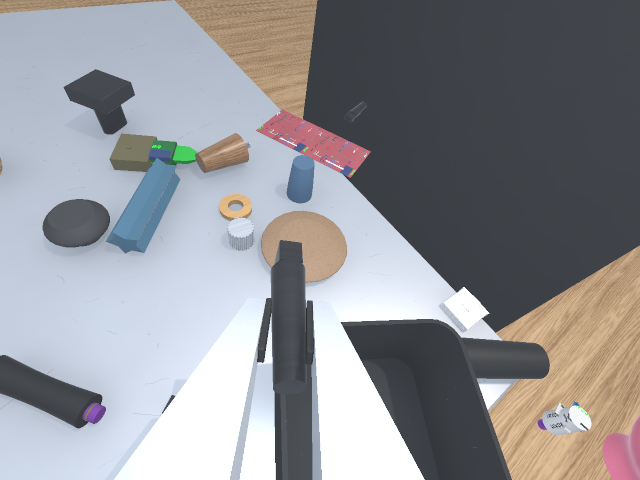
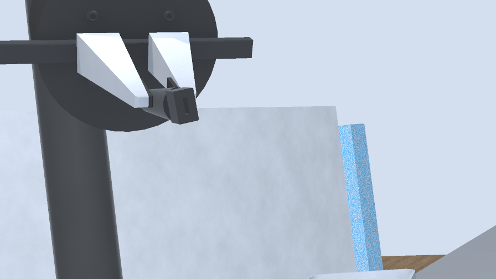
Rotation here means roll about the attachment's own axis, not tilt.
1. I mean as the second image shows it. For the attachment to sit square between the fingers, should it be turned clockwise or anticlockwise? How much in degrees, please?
8.7° clockwise
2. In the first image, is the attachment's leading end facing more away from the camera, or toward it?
away
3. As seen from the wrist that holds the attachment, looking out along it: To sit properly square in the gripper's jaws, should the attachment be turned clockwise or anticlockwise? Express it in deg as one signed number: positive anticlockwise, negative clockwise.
+8.7
